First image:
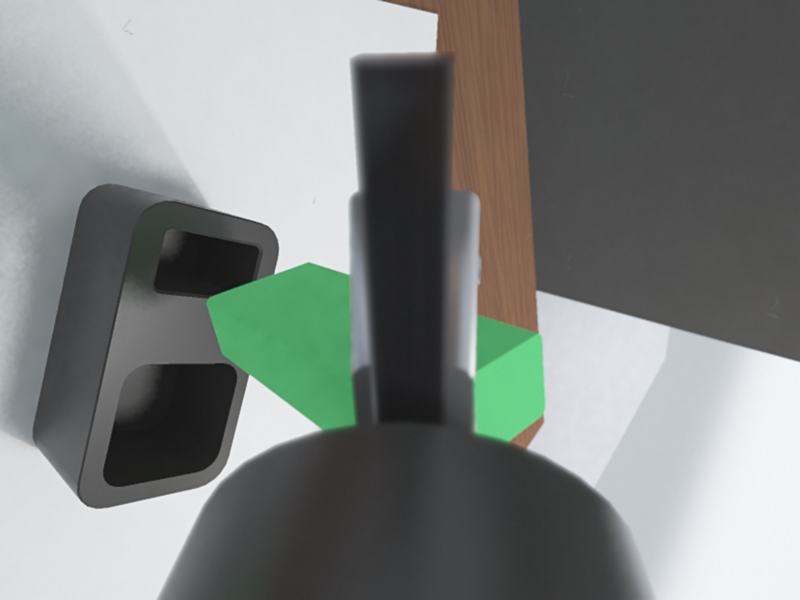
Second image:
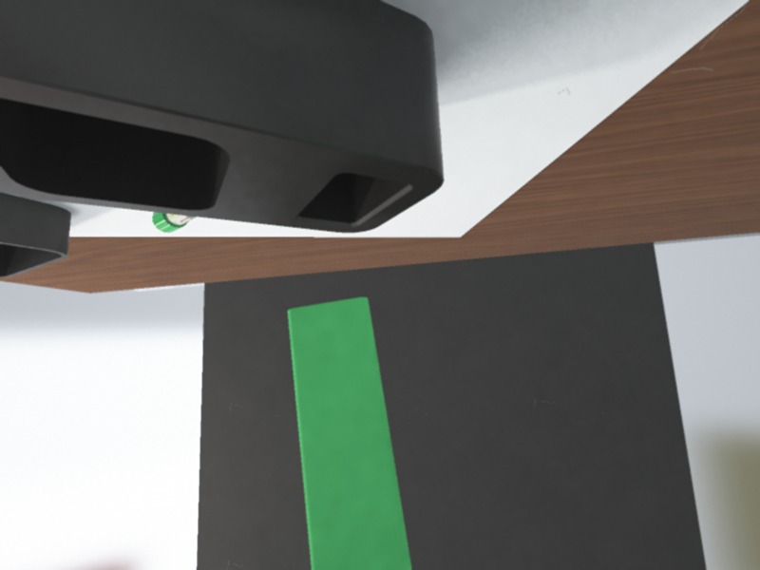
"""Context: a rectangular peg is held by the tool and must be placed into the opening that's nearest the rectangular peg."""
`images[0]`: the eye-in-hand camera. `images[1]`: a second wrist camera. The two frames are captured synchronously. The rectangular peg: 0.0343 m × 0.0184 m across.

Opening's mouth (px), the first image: (212, 267)
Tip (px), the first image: (269, 307)
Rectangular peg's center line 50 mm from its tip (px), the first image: (367, 356)
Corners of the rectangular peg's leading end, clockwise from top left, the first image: (205, 299), (312, 260), (323, 314), (223, 357)
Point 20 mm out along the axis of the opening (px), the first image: (247, 281)
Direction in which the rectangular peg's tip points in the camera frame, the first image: [-0.63, -0.21, 0.75]
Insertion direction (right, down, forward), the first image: [-0.76, -0.26, 0.60]
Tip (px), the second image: (336, 320)
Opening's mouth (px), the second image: (348, 204)
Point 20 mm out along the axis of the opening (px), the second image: (350, 273)
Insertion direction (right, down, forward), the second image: [-0.04, -0.99, 0.16]
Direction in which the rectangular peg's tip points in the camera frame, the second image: [-0.16, -0.93, 0.32]
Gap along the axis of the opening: 33.1 mm
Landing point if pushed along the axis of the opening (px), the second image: (333, 202)
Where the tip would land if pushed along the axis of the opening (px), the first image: (209, 280)
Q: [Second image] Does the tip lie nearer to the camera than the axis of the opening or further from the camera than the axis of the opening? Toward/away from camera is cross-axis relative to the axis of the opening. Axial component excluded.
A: Nearer
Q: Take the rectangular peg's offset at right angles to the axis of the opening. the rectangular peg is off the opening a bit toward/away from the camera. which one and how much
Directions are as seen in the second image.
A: toward, 1.8 mm
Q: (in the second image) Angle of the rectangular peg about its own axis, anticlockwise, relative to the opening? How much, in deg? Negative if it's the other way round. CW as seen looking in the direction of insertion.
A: 29
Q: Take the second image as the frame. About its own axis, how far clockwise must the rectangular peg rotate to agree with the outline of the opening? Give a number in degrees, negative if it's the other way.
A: 29
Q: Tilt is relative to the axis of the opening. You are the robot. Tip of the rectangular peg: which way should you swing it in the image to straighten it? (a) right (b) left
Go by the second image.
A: a
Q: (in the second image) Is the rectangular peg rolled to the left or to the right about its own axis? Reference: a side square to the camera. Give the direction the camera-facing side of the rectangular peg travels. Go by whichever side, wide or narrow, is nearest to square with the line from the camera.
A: Left
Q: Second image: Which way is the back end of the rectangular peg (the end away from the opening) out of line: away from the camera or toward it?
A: Toward it
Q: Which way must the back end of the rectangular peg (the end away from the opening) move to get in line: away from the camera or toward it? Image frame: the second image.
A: Away from the camera
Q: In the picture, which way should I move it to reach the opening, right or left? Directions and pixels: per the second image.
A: right
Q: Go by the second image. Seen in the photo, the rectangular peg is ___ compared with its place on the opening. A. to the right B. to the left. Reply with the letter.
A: B
